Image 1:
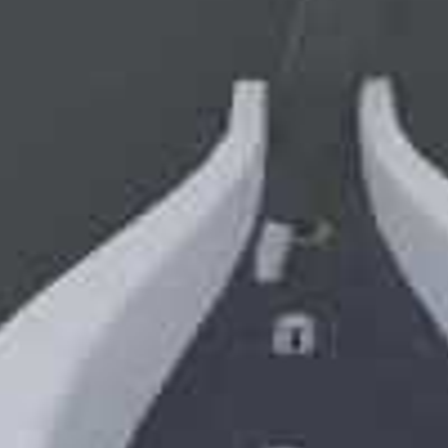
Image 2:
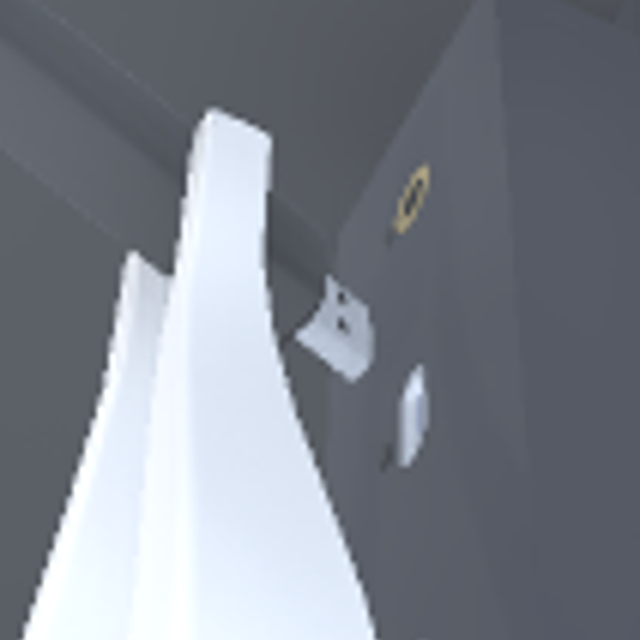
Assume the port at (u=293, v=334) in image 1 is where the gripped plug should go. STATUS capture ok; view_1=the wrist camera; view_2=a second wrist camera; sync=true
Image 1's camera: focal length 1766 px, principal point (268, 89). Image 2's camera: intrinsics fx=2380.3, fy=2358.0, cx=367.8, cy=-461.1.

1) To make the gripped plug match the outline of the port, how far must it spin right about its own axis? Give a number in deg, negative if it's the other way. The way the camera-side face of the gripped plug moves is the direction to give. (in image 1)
-2
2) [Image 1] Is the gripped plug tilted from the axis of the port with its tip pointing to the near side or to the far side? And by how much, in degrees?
far side, 1 degree
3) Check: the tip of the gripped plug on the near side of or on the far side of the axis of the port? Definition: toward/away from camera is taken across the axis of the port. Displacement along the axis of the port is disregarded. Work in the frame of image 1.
far side
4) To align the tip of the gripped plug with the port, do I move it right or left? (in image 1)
right
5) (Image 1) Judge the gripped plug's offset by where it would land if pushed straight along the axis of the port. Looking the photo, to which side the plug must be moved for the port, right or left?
Right
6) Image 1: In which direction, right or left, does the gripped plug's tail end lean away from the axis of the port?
right
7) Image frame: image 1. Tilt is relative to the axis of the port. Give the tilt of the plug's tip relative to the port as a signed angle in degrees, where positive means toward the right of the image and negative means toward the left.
-17°
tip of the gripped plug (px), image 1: (266, 267)
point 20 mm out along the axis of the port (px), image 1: (288, 140)
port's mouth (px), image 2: (413, 415)
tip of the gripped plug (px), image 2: (361, 345)
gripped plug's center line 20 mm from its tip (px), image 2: (174, 196)
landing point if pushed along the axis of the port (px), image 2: (394, 360)
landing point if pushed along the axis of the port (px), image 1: (267, 293)
